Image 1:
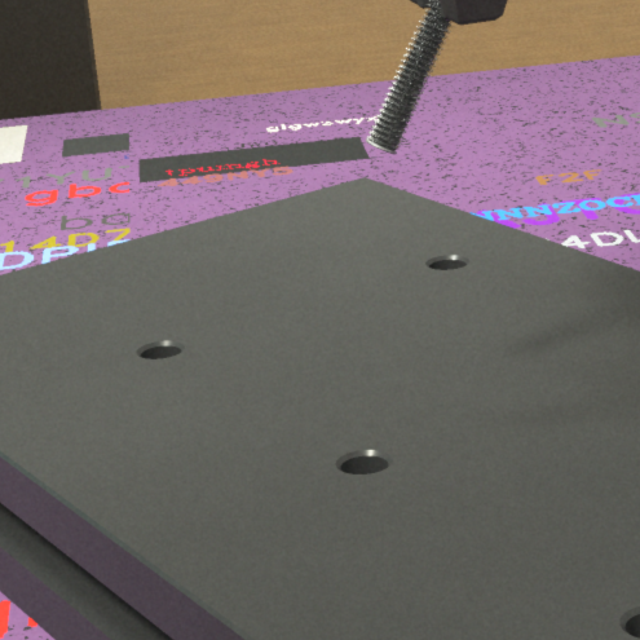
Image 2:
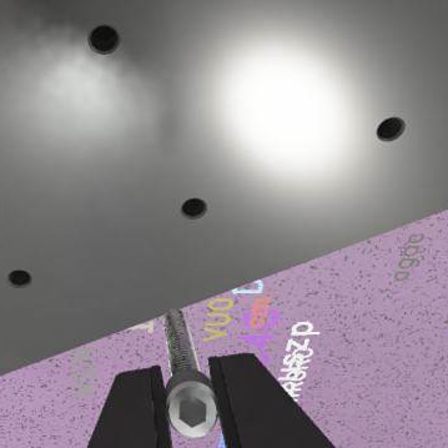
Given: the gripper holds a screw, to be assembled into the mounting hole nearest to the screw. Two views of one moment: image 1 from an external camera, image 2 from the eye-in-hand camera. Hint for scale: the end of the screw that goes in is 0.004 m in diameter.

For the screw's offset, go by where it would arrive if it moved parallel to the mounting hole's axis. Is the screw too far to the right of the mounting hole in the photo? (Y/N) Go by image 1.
Y
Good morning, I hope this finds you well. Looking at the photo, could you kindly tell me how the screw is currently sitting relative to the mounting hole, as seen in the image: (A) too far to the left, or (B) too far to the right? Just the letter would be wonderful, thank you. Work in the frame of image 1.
B
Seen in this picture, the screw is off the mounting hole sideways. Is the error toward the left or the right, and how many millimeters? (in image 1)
Toward the right, 4.6 mm
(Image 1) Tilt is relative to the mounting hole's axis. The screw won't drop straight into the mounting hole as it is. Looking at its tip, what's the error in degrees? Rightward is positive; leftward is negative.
-28.4°
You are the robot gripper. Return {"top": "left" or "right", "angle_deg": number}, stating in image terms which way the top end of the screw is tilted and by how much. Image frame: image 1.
{"top": "right", "angle_deg": 28.4}
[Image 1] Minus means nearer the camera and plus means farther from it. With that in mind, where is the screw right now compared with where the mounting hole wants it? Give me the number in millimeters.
+10.7 mm
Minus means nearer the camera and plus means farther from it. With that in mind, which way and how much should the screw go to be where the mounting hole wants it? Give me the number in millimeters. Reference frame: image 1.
-10.7 mm
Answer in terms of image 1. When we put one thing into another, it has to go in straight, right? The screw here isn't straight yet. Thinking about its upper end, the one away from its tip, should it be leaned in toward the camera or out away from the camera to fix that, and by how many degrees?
In toward the camera, 8.7 degrees.
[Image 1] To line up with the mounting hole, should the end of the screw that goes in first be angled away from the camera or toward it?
away
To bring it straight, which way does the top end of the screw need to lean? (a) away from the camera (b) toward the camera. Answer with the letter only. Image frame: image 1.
b
